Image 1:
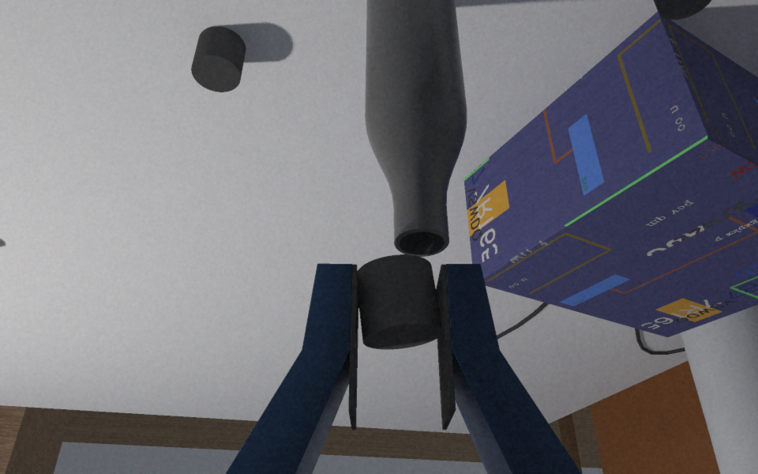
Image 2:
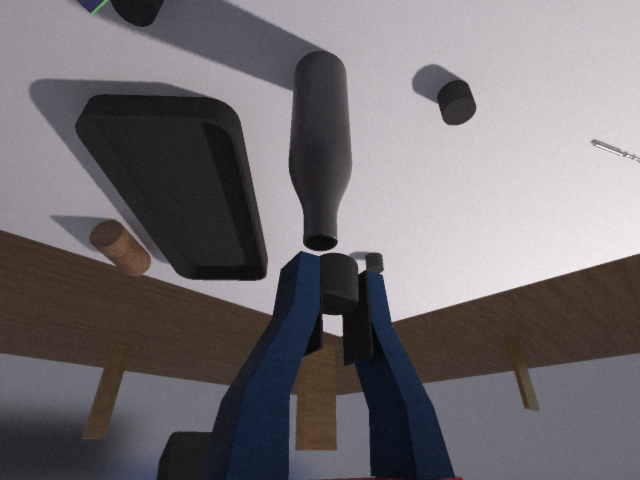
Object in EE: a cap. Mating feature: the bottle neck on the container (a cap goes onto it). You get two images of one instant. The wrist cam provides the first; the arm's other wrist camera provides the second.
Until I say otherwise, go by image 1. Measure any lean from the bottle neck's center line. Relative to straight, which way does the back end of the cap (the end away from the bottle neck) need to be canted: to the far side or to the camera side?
Camera side
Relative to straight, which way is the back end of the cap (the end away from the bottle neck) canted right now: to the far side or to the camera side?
Far side
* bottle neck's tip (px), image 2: (320,242)
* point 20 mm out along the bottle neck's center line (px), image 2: (320,290)
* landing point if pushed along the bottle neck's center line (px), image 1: (393,241)
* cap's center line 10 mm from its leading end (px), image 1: (399,311)
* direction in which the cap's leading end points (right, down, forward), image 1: [-0.12, -0.88, 0.45]
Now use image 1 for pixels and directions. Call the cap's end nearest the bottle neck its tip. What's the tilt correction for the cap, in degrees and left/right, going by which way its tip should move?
7° right
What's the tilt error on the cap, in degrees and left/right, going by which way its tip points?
7° left
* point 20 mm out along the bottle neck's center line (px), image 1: (425,320)
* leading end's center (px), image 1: (393,270)
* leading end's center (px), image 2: (334,266)
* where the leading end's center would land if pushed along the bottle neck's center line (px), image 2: (334,248)
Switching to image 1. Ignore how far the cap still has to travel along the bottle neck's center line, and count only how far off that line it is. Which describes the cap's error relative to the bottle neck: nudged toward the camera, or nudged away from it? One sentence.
It's nudged toward the camera.
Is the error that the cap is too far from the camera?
No
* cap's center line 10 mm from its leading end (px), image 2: (333,288)
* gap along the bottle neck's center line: 7.9 mm
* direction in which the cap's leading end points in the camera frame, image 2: [0.06, -0.78, 0.62]
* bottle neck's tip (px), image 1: (421,243)
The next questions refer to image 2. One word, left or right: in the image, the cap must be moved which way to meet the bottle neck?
left
